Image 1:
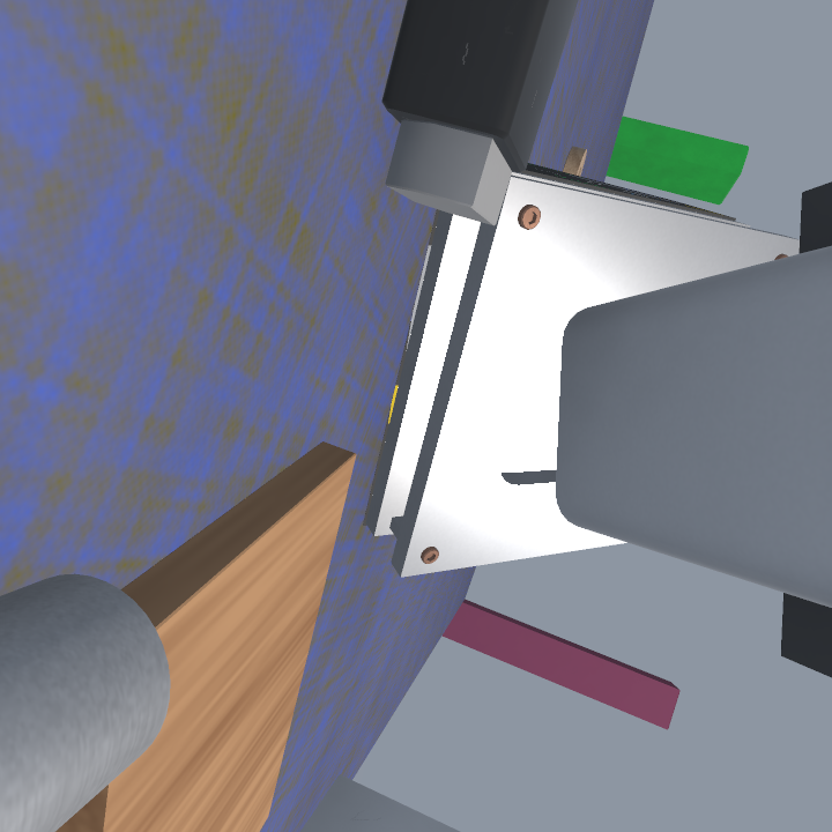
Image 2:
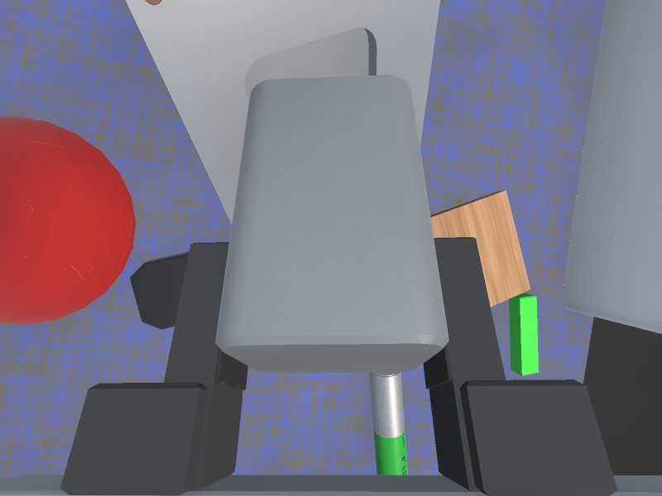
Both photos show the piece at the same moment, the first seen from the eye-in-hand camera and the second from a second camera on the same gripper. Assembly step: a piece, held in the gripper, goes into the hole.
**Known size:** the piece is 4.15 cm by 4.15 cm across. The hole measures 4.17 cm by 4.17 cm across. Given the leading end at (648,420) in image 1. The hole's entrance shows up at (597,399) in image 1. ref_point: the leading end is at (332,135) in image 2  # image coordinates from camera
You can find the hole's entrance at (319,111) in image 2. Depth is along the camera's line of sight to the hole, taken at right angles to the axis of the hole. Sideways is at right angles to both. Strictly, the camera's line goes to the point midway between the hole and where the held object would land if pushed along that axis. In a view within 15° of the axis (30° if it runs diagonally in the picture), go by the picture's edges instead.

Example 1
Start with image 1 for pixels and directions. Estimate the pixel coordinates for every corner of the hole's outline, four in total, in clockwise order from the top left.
(553,297), (700,313), (630,476), (492,487)
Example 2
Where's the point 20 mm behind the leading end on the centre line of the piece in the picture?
(727,422)
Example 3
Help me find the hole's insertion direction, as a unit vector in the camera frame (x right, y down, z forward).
[-0.44, -0.47, 0.76]
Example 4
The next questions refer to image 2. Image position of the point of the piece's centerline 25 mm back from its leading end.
(332,208)
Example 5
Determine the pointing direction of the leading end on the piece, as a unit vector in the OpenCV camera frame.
[0.00, -0.90, 0.44]
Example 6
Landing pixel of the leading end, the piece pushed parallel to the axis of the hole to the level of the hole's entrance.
(312,113)
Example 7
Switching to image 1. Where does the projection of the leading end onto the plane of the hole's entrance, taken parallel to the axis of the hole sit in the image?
(601,389)
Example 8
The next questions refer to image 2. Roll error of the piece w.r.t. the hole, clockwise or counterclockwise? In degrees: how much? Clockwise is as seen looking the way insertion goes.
0 degrees
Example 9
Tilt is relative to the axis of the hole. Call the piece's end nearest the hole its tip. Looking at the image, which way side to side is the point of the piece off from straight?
Right
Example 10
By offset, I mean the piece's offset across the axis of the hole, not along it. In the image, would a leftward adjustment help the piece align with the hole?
No
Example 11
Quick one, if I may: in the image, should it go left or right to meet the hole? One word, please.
right
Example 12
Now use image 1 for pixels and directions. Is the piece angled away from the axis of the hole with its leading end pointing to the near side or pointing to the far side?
Far side
